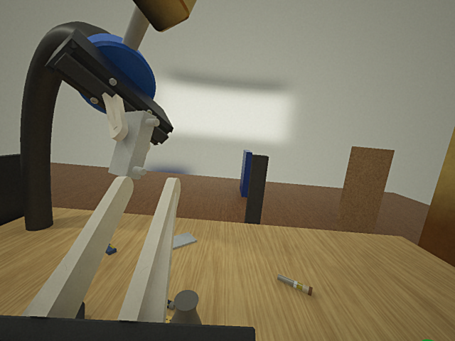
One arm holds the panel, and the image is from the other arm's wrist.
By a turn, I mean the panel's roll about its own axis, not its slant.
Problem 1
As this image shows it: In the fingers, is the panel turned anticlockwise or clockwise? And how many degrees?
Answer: 15 deg anticlockwise
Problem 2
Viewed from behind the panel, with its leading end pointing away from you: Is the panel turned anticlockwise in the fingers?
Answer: No
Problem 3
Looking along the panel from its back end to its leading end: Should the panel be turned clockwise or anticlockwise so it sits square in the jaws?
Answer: Anticlockwise
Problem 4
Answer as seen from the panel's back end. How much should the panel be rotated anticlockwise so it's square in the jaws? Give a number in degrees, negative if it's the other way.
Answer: 15
